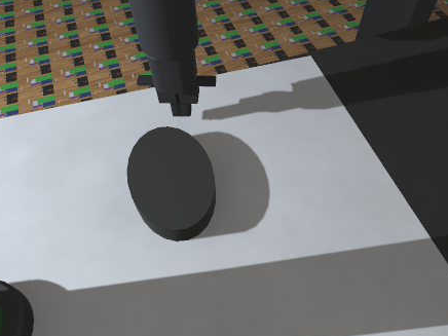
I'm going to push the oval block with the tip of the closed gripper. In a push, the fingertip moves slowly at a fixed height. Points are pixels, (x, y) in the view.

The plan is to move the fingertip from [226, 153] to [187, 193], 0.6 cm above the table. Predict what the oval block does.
It slides, and turns clockwise by about 30° (seen from above).
